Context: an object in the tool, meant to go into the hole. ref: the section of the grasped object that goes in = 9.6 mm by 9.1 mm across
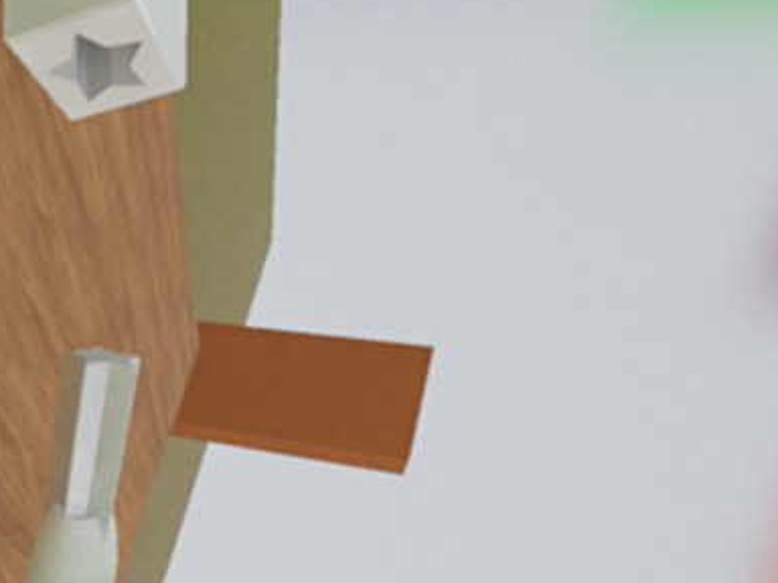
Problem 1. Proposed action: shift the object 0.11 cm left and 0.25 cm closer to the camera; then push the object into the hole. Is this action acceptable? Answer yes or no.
No. Swing the object's tail end 8.1° right and 26.2° closer to the camera, pivoting on its tip. Then make that move, and push it straight in.
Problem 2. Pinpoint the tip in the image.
(105, 356)
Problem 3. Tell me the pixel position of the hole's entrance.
(98, 68)
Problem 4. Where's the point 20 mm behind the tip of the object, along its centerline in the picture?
(81, 506)
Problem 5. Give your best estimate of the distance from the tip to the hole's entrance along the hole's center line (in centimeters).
3.11
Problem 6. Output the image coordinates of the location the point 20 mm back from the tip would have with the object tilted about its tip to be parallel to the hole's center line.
(103, 524)
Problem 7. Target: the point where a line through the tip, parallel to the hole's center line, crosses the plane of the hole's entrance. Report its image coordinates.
(108, 82)
